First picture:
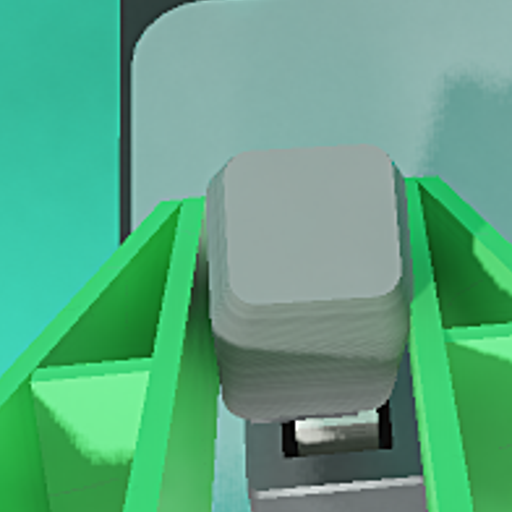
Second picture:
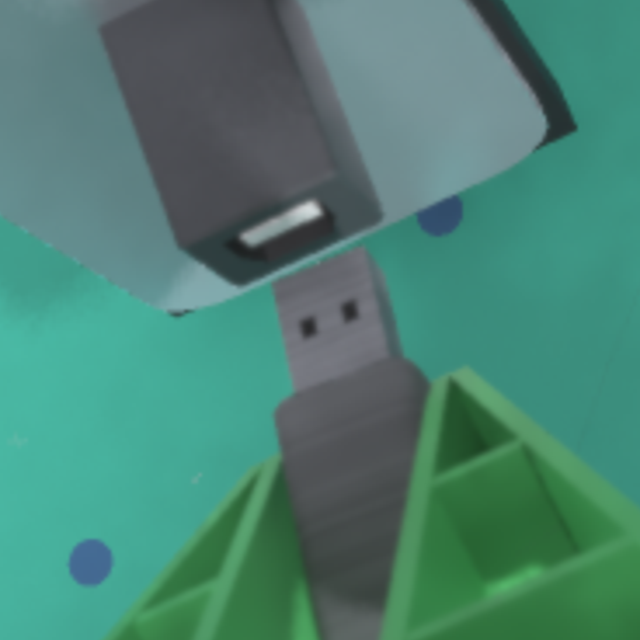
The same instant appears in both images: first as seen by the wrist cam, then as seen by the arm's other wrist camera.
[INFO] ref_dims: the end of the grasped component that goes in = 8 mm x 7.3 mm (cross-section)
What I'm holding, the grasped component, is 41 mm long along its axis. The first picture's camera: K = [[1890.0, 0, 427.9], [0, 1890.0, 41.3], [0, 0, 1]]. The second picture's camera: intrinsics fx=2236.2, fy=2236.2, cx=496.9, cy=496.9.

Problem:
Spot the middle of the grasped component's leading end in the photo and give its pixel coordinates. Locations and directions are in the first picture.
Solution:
[301, 372]

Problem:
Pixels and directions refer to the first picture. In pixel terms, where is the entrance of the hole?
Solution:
[335, 407]

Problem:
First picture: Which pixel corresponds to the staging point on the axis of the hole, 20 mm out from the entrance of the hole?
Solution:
[320, 273]

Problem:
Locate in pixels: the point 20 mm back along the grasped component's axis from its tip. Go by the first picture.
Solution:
[305, 311]

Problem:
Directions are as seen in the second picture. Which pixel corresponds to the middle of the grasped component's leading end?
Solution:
[334, 284]

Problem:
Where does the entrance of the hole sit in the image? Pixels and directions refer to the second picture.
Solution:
[285, 234]

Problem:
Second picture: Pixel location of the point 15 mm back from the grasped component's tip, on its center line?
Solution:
[369, 439]

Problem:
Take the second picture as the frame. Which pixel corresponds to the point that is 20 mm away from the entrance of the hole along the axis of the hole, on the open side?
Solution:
[370, 458]

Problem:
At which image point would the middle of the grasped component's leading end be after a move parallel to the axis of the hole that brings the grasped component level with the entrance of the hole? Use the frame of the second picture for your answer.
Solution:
[311, 224]

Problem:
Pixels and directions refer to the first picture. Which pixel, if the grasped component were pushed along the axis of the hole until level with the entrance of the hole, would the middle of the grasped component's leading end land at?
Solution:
[306, 406]

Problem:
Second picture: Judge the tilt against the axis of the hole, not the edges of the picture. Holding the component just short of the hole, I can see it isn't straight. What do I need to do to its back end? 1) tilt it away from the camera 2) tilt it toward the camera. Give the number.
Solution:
1

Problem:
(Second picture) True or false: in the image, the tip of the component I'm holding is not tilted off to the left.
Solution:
True

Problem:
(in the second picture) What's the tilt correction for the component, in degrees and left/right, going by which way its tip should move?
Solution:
7° left

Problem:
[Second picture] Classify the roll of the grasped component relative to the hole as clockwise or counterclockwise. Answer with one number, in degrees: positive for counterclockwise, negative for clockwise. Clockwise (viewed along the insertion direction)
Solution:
0

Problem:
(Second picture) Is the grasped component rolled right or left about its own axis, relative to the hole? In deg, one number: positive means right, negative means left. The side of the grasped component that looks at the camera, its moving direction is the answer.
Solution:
0
